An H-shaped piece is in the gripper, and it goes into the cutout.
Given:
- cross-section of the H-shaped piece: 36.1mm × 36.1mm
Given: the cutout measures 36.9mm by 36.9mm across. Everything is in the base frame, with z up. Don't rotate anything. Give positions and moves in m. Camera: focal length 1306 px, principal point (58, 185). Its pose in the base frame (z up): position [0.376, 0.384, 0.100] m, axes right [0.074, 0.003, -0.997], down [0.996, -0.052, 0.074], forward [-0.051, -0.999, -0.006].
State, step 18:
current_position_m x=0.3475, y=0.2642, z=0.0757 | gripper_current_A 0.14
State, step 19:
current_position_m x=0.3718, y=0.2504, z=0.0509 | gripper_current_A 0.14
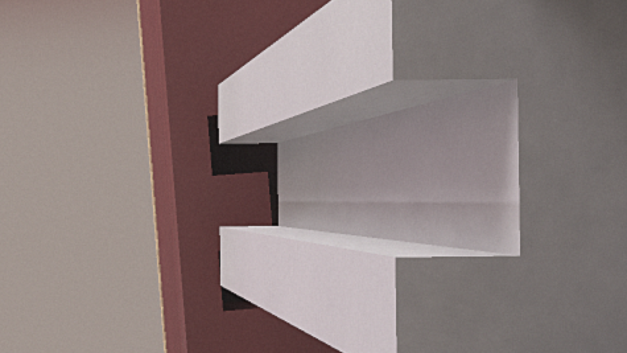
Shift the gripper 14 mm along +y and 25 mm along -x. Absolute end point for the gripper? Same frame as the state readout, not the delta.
x=0.3468, y=0.2644, z=0.0509

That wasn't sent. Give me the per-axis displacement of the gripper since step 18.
x=0.0243, y=-0.0138, z=-0.0248
